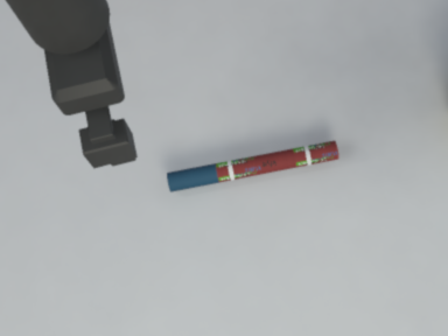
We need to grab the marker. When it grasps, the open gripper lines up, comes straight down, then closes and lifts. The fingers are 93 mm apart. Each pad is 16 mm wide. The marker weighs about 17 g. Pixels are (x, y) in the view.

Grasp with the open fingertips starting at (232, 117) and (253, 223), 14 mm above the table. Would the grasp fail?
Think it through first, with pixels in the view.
Way in: clear.
The fingers overlap it by 2 mm from their tips.
They meet a corner or a slope.
That's too steep for friction to hold.
Answer: Yes
